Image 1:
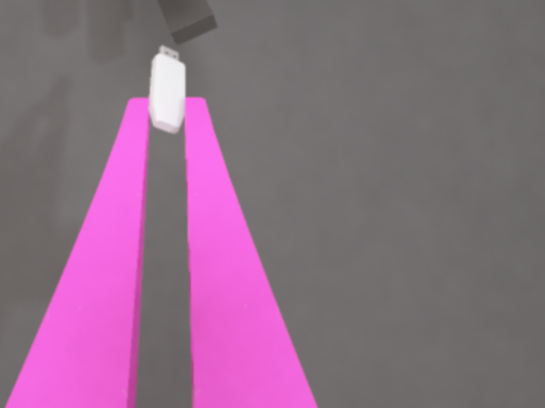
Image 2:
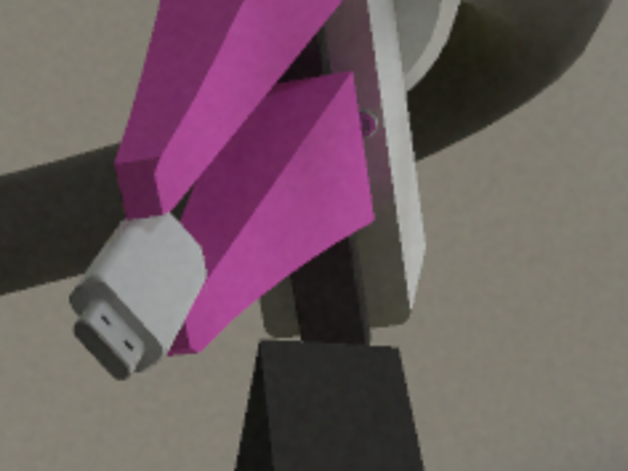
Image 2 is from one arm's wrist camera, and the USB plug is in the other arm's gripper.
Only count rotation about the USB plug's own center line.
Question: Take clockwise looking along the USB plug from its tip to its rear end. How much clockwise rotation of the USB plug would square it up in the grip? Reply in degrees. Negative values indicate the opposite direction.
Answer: 31

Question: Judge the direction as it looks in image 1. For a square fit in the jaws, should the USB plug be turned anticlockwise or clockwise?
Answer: Anticlockwise

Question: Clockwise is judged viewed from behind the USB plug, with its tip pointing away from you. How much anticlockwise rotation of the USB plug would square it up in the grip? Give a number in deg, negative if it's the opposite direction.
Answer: 31
